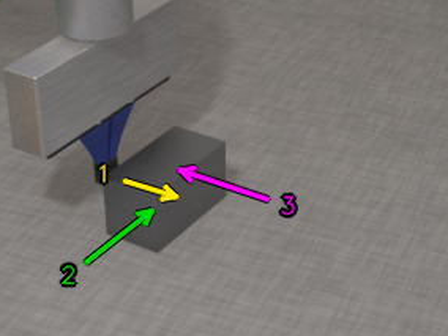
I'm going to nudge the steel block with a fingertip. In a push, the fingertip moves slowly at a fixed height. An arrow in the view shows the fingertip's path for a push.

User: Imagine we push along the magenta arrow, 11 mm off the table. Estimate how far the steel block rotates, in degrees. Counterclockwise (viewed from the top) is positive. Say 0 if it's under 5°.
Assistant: 41
